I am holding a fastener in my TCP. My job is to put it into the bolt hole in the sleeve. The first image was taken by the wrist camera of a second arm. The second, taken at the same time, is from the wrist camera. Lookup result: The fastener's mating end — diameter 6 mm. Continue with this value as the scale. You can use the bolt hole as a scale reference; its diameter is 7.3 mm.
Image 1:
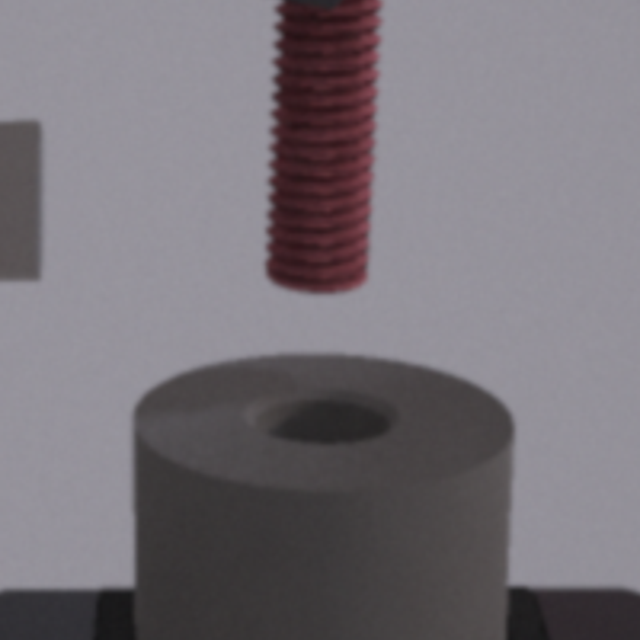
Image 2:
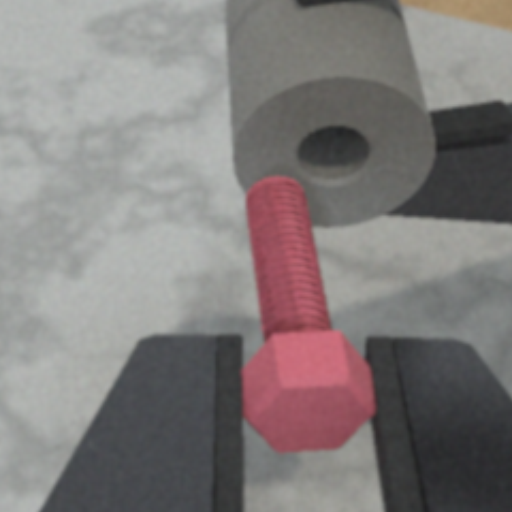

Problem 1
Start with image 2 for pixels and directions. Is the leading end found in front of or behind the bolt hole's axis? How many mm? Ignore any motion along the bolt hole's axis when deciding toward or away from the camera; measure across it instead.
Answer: In front, 1 mm

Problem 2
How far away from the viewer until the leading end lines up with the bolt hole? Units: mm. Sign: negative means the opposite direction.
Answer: 1

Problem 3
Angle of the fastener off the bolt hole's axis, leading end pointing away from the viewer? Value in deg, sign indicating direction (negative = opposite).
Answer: 1

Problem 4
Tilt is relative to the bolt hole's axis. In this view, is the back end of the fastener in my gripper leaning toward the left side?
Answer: No

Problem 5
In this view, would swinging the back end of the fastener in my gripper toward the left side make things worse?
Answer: No
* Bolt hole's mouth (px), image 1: (322, 415)
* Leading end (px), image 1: (316, 277)
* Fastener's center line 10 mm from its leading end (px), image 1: (324, 104)
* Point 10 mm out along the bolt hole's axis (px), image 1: (325, 234)
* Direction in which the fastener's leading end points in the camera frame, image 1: [-0.02, 0.95, 0.30]
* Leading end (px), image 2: (274, 197)
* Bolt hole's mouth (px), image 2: (334, 156)
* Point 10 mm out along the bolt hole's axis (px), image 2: (345, 228)
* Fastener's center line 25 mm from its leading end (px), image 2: (311, 413)
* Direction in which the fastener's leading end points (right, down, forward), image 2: [-0.07, -0.60, 0.79]
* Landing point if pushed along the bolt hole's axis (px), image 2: (271, 157)
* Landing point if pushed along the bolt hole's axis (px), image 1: (314, 375)
